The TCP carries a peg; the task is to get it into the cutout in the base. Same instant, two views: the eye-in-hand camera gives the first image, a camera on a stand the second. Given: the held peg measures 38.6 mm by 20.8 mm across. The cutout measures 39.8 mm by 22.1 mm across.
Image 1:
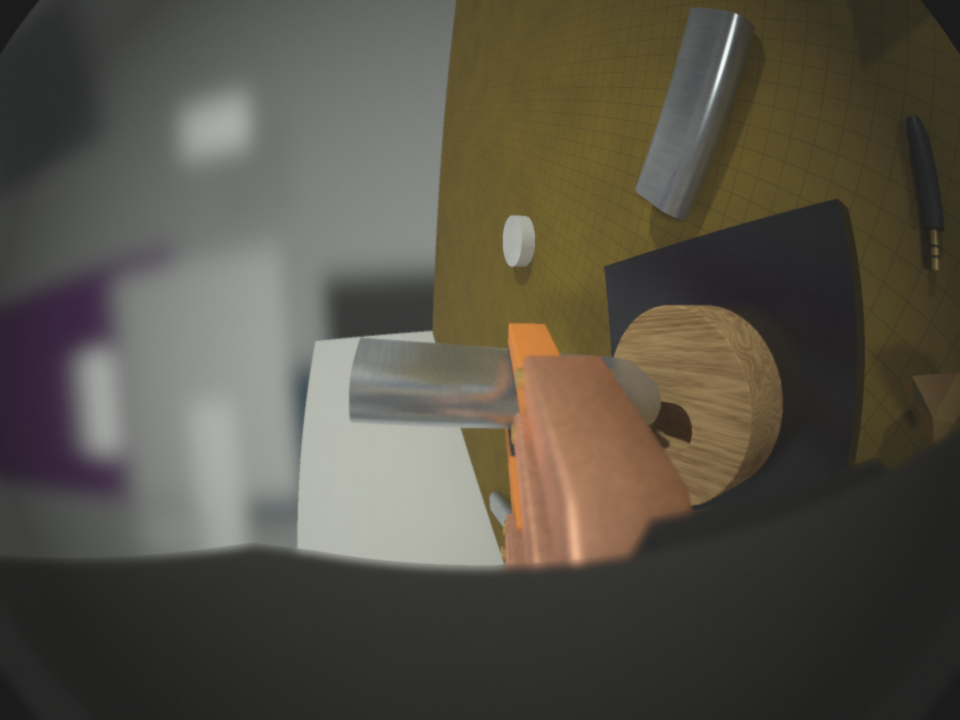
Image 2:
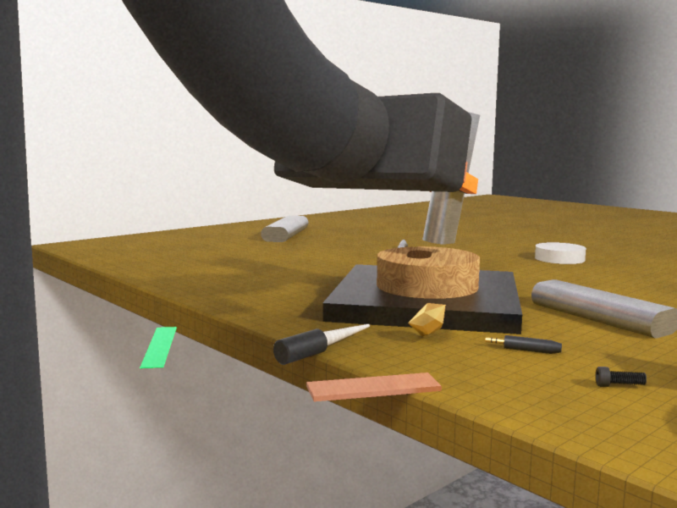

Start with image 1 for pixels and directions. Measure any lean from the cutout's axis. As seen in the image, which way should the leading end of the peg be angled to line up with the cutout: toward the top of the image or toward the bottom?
top
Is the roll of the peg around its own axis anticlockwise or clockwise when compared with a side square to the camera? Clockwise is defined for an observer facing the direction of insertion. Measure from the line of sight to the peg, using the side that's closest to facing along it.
clockwise
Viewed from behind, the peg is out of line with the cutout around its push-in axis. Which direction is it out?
Clockwise
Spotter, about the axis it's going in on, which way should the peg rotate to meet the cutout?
Counterclockwise
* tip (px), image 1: [634, 391]
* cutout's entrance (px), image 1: [660, 424]
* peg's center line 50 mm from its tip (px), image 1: [531, 387]
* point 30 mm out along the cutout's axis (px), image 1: [609, 437]
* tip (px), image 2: [438, 241]
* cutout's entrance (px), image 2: [419, 254]
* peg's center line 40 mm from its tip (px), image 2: [447, 197]
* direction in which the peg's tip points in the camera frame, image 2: [-0.16, 0.97, 0.19]
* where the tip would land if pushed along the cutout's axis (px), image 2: [438, 254]
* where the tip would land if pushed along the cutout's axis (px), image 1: [652, 387]
